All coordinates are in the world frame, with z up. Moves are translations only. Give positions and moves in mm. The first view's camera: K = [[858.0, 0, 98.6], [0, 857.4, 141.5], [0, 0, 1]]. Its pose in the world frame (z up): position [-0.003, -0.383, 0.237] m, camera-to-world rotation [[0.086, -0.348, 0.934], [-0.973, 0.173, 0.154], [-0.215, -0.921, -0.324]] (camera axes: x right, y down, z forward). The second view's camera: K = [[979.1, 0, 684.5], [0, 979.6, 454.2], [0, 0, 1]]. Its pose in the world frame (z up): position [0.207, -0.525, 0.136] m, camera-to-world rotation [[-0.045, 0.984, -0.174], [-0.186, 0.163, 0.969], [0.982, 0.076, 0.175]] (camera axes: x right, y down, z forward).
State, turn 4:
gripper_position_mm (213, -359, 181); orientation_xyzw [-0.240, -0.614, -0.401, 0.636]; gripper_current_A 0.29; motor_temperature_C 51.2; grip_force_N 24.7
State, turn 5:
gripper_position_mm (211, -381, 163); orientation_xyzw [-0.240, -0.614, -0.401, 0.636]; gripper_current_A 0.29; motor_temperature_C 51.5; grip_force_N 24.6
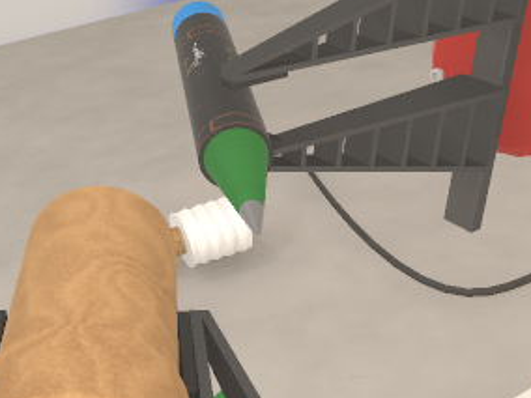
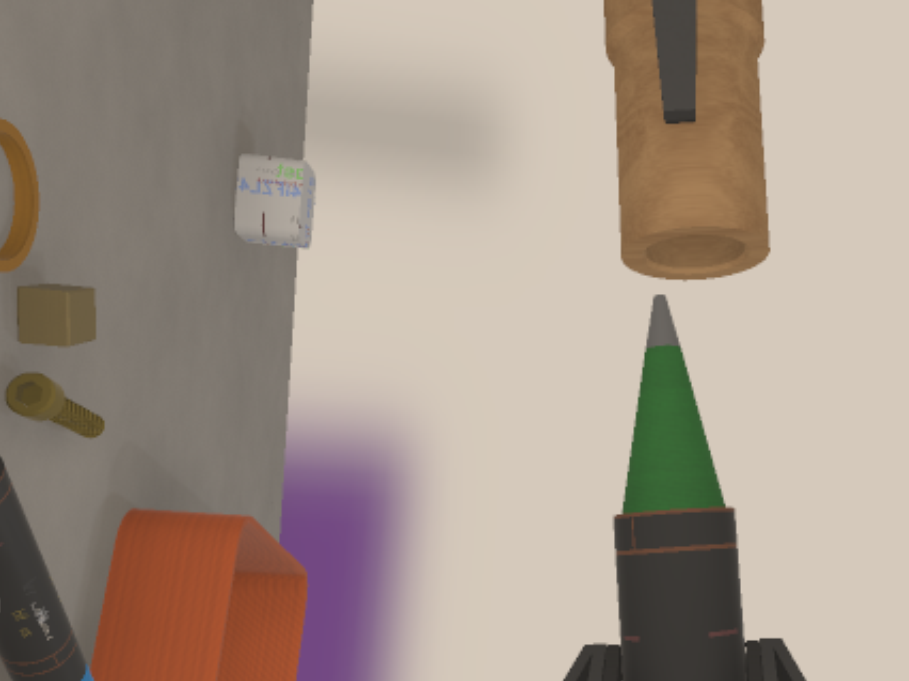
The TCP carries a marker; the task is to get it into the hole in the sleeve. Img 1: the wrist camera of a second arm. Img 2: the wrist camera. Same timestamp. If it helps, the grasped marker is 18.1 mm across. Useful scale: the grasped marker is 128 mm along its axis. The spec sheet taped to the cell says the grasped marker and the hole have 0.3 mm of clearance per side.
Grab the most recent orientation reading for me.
[-0.240, -0.614, -0.401, 0.636]

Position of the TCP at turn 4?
(213, -359, 181)

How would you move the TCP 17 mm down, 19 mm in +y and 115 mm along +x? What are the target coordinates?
(326, -362, 146)
